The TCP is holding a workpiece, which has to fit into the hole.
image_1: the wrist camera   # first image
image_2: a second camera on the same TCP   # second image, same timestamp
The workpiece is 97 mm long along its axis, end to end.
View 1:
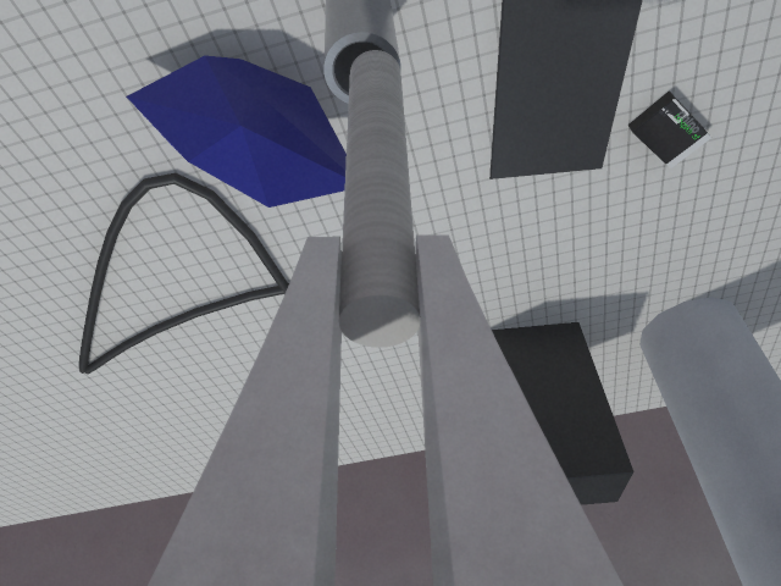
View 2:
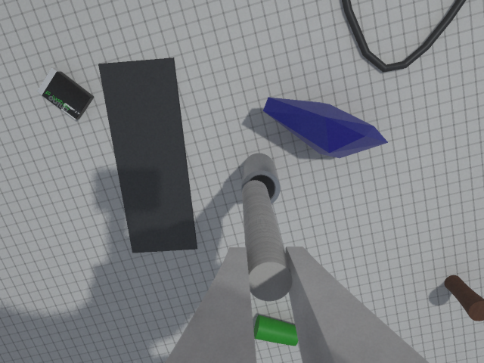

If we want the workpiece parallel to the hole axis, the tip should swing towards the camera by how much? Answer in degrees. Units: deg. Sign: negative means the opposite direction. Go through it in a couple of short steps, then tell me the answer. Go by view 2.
If it were straight, the workpiece would be seen about 18° from end-on
It's seen about 19° from end-on
Its back end leans 19 - 18 = 1° away from the camera, so its tip points towards the camera
Final answer: -1

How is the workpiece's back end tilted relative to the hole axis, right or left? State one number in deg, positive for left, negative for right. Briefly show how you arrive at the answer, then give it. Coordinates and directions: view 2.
Tip at (254, 192)
50 mm back along its center line: (260, 226)
If it were straight, that would be at (256, 226)
The difference has a component of 4.1 px right
At about 2.13 px/mm, that's 4.1 / 2.13 = 1.9 mm
Its back end leans asin(1.9 / 50) = 2° that way, so its tip points left
Final answer: -2

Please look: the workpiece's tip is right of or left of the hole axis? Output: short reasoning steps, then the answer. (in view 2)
Tip at (254, 192), hole at (260, 189)
Gap along the axis ≈ 4.4 mm
Pushed straight in, it lands at (254, 190)
Its miss has a component of 6.2 px left
Scale that way ≈ 1.63 px/mm
Offset = 6.2 / 1.63 = 3.8 mm
Final answer: left
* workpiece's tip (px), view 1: (375, 75)
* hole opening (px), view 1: (362, 71)
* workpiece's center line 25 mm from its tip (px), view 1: (376, 119)
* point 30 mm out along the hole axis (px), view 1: (366, 123)
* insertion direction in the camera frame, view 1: [-0.06, -0.73, 0.68]
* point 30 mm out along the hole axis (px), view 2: (262, 206)
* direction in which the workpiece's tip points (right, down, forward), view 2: [-0.02, -0.29, 0.96]
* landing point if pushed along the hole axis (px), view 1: (374, 68)

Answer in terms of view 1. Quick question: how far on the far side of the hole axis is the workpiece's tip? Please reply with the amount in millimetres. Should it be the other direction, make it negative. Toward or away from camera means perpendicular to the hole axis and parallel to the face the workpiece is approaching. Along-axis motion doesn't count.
-0.5
